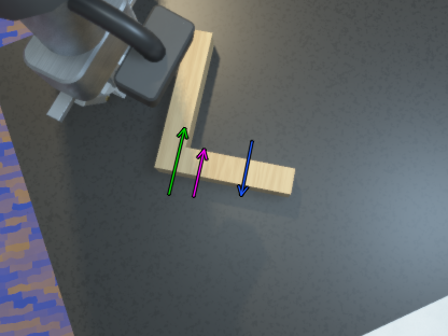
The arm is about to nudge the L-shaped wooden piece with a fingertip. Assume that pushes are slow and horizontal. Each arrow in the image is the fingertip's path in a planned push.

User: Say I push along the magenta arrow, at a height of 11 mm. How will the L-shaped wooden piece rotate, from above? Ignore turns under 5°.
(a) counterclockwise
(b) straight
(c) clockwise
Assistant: b

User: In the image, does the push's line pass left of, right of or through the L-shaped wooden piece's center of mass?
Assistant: Through it

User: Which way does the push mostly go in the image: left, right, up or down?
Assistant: up

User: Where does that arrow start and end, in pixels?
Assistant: From (193, 196) to (204, 149)
